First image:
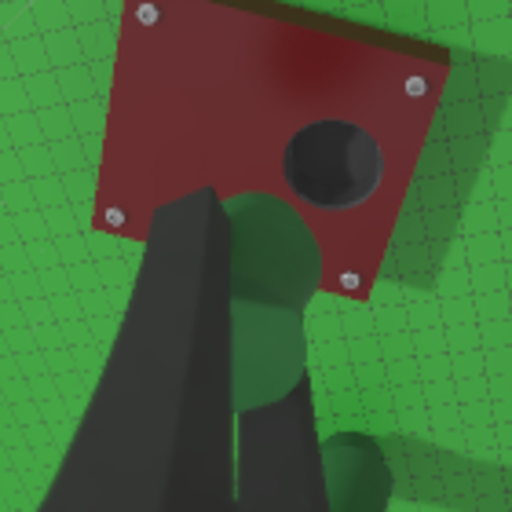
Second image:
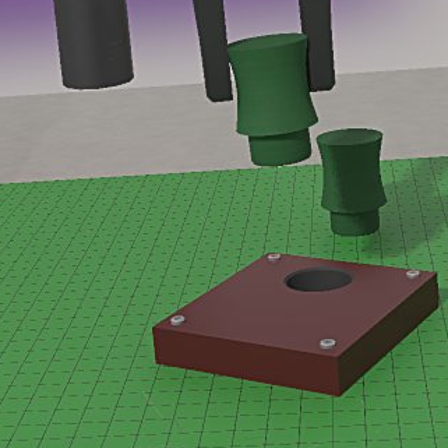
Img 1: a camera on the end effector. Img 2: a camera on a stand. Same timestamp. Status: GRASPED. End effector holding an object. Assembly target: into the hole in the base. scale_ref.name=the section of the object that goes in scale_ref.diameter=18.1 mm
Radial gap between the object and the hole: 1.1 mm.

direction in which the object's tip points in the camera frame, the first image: [0.14, -0.48, 0.86]
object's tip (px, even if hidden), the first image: (258, 236)
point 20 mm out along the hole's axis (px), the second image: (314, 217)
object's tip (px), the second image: (282, 158)
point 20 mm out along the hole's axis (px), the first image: (324, 210)
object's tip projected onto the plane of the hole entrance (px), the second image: (292, 290)
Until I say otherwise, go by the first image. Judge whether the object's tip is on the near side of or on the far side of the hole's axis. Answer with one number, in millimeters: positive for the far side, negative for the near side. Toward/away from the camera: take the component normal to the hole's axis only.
-3.6
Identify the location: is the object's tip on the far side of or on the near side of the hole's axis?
near side
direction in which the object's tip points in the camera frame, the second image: [0.14, 0.97, 0.19]
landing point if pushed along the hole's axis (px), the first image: (285, 139)
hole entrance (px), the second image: (318, 279)
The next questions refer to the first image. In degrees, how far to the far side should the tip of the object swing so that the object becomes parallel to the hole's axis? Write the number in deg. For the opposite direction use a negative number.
-3
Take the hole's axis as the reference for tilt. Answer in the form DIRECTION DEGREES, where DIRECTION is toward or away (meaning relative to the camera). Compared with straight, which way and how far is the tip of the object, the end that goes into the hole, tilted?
away 3
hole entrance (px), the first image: (332, 165)
